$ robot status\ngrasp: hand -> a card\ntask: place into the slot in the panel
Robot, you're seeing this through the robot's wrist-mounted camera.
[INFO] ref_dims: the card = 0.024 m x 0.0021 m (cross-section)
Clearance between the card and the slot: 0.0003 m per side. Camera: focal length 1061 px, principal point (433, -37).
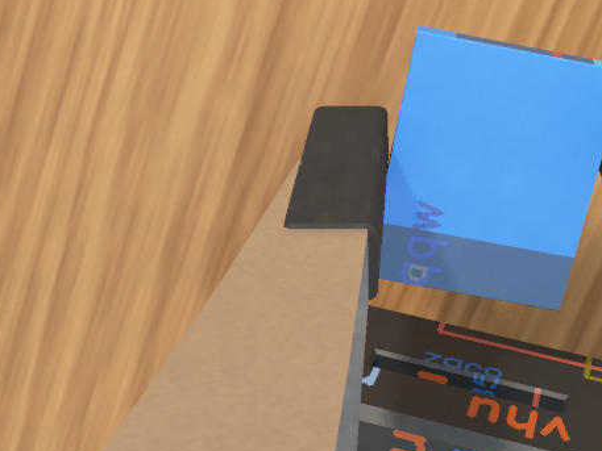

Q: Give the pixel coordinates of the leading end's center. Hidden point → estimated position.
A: (462, 289)
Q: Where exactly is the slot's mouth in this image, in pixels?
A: (467, 380)
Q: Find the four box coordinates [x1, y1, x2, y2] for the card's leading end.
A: [364, 267, 559, 311]
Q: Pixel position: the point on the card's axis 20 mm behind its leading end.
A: (498, 142)
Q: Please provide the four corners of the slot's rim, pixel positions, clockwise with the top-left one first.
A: (376, 351), (565, 397), (562, 411), (370, 363)
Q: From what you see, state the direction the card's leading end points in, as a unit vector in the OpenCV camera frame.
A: [-0.20, 0.94, 0.27]
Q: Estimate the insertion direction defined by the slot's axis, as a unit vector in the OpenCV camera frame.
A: [-0.11, 0.96, 0.25]
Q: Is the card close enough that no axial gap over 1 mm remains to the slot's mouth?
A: no
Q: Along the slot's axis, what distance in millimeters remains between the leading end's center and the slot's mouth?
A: 13.6 mm
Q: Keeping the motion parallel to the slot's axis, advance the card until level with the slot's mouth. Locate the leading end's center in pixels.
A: (449, 385)
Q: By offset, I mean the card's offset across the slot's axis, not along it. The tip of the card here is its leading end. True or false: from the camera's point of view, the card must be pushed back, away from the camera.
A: True
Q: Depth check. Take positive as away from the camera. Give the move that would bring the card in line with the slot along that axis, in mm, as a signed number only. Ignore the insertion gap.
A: +1.7
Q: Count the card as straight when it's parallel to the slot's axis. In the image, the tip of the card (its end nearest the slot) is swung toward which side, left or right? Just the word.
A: left
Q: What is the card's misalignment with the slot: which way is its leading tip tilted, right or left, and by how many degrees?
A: Left, 6 degrees
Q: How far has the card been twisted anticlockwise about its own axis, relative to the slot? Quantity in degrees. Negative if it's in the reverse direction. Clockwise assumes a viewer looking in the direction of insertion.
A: 14
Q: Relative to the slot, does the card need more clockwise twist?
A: Yes.
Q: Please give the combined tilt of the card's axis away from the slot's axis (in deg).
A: 6
